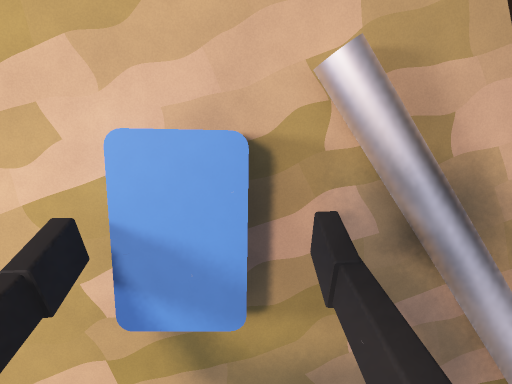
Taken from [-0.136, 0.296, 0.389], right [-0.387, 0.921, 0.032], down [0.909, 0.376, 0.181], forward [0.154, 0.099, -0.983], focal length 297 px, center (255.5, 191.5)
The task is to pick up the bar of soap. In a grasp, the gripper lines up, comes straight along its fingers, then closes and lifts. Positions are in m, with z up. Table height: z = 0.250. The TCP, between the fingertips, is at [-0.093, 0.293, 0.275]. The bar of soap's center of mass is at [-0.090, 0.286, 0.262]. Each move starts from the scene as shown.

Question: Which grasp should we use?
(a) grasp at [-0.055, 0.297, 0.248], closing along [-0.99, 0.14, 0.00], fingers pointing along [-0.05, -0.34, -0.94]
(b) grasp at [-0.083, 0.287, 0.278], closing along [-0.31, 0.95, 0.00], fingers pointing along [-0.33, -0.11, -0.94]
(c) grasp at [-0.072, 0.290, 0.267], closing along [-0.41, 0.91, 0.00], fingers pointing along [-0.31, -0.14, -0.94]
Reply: (c)
